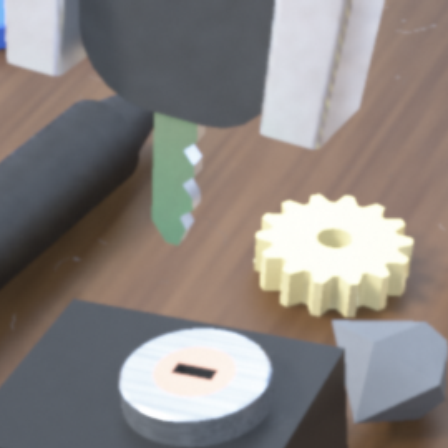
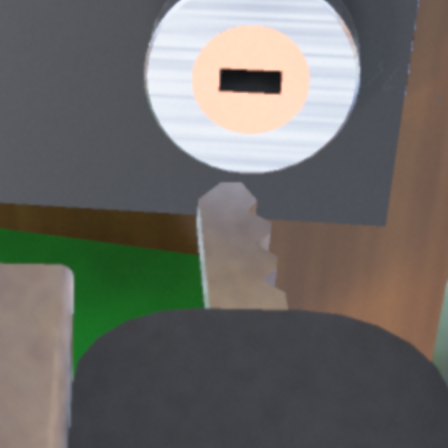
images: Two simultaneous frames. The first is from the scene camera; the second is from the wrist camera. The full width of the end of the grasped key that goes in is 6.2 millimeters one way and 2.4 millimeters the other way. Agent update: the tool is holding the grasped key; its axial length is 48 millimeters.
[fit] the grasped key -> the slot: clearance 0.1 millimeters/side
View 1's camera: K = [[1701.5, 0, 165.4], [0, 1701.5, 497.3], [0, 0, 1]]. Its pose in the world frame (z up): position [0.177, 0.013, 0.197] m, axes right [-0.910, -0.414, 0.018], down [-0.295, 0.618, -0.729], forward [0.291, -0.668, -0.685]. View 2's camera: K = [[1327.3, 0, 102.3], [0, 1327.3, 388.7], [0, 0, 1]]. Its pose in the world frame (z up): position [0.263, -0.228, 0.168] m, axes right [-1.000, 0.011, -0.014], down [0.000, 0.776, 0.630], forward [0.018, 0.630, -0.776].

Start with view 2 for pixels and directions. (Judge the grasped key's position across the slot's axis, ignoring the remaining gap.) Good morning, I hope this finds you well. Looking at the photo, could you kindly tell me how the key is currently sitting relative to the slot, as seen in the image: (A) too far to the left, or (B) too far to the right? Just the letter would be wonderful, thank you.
A
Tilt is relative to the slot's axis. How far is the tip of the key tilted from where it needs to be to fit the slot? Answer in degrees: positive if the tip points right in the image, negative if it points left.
-8°
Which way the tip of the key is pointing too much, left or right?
It points too much to the left.
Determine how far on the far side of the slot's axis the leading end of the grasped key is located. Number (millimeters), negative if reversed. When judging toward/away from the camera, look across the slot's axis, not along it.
0.3
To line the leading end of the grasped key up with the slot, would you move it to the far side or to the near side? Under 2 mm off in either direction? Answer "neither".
neither
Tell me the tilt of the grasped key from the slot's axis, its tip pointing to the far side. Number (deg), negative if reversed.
0
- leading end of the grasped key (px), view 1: x=175, y=239
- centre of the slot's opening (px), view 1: x=194, y=371
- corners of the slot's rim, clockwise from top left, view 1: x=178, y=362, x=218, y=370, x=211, y=380, x=170, y=372
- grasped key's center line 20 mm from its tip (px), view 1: x=180, y=111
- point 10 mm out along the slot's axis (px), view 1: x=188, y=314
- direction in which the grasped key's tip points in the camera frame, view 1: [-0.02, 0.72, 0.69]
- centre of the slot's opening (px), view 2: x=250, y=81
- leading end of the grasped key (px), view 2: x=230, y=194
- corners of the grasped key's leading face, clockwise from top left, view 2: x=220, y=182, x=241, y=182, x=239, y=205, x=218, y=205
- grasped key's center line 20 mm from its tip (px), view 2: x=248, y=326
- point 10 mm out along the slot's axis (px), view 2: x=245, y=126
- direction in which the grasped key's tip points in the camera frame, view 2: [0.00, -0.64, 0.77]
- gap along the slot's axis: 22.5 mm
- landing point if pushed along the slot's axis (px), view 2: x=243, y=82
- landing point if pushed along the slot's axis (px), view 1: x=189, y=371
